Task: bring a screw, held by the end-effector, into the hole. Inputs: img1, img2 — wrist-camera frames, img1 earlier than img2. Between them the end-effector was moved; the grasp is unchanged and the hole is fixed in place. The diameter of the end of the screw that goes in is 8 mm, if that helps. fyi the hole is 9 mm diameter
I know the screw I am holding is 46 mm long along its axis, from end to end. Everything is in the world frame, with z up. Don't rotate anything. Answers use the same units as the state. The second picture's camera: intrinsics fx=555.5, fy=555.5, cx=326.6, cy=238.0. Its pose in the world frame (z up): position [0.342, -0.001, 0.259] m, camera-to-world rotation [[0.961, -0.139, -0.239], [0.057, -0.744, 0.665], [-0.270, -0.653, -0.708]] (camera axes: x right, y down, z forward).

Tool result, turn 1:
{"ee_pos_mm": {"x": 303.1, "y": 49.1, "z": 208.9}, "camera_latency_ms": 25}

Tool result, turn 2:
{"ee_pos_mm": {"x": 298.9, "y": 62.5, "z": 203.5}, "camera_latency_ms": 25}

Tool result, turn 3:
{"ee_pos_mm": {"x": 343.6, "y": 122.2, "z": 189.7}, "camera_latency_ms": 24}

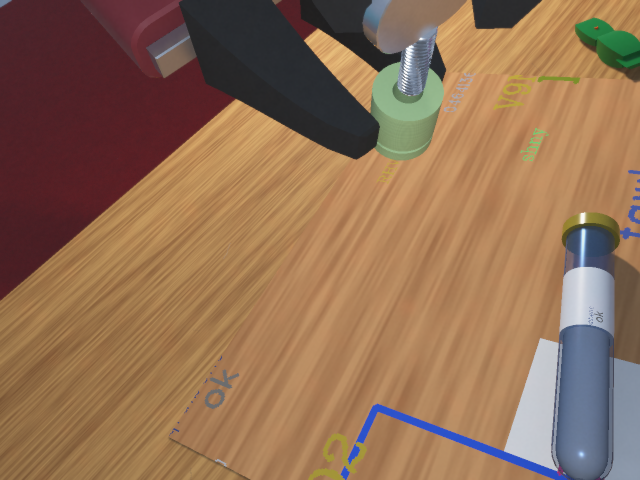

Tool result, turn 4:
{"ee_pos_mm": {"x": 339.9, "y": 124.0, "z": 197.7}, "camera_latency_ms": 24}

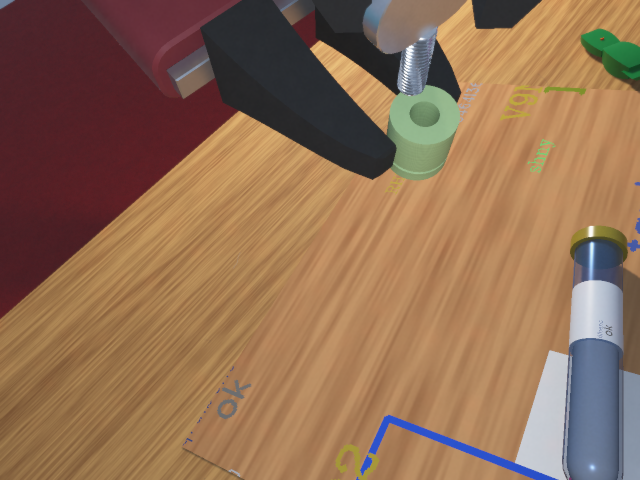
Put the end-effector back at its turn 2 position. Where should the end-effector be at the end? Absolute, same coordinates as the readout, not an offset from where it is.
{"x": 298.9, "y": 62.5, "z": 203.5}
